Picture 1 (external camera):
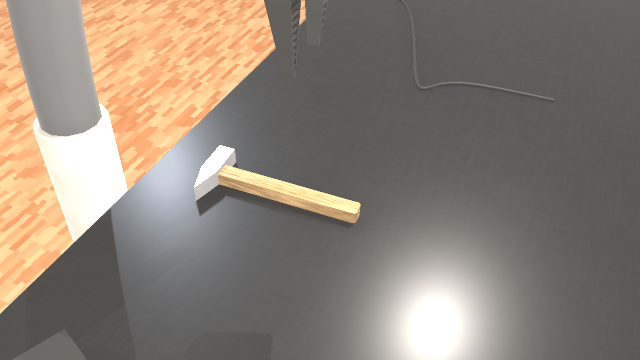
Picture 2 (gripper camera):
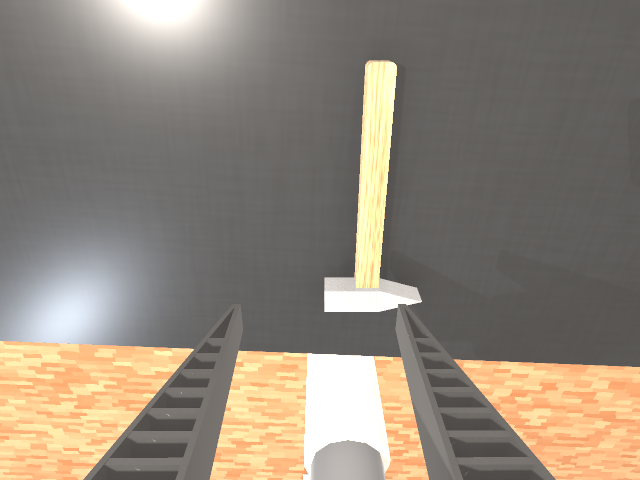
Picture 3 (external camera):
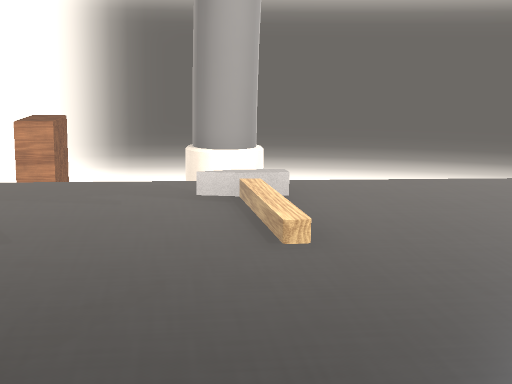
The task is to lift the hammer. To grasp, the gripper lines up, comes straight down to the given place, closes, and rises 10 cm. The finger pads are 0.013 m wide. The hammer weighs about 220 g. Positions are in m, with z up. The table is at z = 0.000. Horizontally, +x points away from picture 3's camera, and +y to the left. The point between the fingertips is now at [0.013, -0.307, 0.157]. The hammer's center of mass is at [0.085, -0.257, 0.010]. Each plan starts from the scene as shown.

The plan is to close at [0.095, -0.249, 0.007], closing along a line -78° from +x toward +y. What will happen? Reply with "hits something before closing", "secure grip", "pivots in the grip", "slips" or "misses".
hits something before closing

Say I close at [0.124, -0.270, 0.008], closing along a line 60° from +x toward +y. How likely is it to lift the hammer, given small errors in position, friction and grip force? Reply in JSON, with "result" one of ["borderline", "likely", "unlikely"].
{"result": "unlikely"}

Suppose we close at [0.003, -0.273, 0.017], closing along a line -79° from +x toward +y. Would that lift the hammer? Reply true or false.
false

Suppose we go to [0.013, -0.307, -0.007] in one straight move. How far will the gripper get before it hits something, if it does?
About 0.143 m

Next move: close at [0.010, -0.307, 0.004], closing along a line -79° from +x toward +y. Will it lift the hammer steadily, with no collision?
No.

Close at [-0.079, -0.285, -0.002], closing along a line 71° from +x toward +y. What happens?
A finger hits the table on the way in.
